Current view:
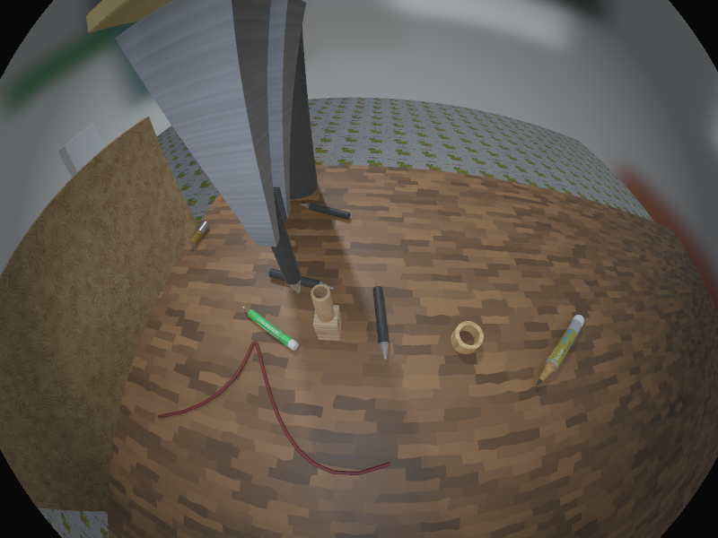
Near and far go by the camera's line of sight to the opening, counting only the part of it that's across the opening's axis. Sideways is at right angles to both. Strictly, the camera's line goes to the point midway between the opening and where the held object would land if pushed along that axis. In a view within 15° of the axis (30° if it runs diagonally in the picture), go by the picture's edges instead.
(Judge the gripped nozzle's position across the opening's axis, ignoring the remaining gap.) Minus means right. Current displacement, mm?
16.9 mm
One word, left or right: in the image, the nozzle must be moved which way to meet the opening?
right
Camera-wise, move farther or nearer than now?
Farther
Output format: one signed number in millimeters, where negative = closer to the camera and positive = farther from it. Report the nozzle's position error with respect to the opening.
-8.3
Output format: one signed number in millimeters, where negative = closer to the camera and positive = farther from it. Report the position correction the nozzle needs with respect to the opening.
8.3
